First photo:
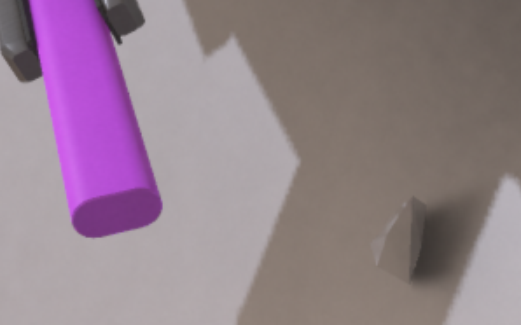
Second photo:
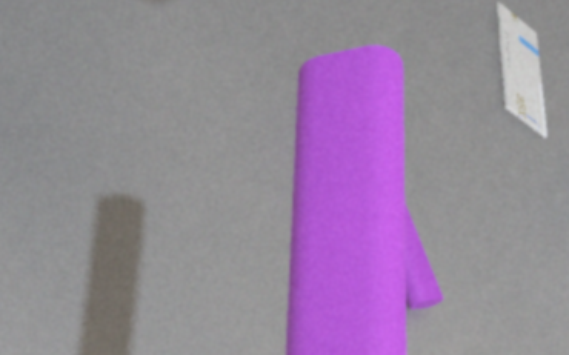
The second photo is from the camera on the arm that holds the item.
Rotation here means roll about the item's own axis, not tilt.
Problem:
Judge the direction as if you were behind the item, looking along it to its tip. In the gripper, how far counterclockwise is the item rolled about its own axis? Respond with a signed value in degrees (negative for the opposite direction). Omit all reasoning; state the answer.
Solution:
16
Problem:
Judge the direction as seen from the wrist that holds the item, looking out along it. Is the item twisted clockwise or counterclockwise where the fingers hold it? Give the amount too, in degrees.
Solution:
Counterclockwise, 16°
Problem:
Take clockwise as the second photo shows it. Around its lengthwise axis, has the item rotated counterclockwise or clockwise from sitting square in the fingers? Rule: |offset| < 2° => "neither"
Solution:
Counterclockwise
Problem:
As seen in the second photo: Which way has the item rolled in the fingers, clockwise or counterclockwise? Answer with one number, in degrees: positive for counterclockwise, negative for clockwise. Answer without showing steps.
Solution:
16
